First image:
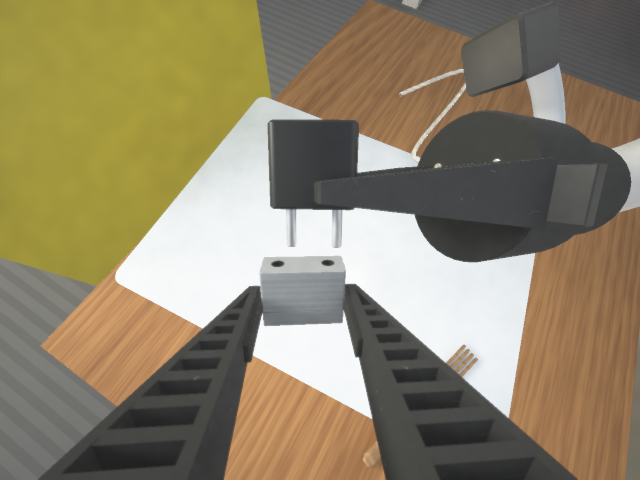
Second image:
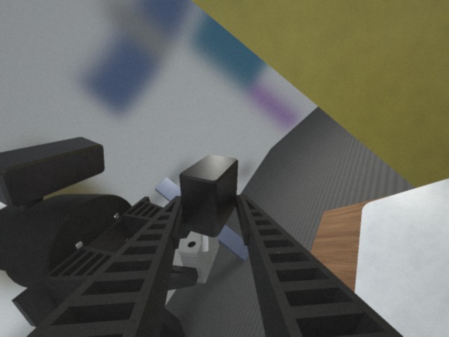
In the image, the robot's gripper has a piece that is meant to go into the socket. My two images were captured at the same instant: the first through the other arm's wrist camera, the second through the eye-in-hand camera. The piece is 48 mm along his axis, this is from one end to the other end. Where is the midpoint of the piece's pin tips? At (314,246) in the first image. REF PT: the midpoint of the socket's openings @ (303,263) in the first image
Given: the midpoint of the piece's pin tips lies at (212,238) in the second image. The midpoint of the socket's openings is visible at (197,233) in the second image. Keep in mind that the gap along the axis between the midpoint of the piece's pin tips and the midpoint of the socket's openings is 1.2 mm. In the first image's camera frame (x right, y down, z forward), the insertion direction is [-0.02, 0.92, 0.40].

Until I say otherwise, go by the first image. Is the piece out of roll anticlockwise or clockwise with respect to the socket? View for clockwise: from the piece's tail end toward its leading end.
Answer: Clockwise
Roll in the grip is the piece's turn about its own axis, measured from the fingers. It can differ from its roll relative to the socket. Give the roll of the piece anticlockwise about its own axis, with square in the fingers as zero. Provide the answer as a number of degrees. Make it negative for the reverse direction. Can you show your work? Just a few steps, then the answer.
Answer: Across its leading end, its midline runs from (286,246) to (341,247)
Square in the fingers, that would run from (287,249) to (338,244)
So it's rolled about 26° clockwise
=> -26
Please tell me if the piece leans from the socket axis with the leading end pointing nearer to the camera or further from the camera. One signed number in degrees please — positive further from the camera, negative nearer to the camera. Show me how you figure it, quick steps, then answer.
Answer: If it were straight, the piece would be seen about 65° from end-on
It's seen about 76° from end-on
Its tail end leans 76 - 65 = 11° further from the camera, so its leading end points nearer to the camera
=> -11
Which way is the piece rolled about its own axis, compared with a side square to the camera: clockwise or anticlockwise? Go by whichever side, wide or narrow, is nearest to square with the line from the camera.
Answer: Clockwise
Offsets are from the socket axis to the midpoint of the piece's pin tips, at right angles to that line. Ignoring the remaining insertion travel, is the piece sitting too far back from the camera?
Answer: Yes.
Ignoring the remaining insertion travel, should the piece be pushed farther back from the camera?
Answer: No.
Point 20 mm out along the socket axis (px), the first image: (302,213)
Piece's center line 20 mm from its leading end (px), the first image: (314,198)
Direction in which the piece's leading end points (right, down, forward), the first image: [-0.01, 0.98, 0.22]
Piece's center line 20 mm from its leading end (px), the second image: (212,210)
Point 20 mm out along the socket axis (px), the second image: (190,207)
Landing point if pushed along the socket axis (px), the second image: (212,239)
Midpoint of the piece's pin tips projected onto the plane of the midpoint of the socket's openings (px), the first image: (314,249)
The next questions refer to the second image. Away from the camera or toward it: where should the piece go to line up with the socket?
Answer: Away from it
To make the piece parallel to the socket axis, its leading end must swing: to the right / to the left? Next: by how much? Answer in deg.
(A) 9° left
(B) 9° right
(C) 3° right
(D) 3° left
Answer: B
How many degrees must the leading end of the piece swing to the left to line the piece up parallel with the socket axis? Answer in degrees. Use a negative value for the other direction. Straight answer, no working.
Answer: -9
